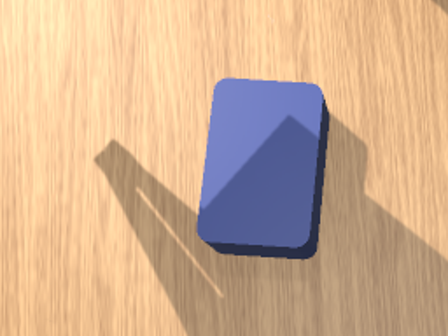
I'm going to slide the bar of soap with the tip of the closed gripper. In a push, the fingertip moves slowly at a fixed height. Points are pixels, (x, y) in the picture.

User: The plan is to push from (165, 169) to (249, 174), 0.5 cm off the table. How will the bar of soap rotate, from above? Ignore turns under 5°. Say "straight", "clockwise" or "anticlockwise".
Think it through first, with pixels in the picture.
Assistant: In the picture, it goes mostly right.
The center of mass is at (266, 170). Projected to the push's height, it's at (269, 175).
The push's line passes through the center of mass.
Pushing right, through the center of mass, slides it with almost no turn.
Answer: straight
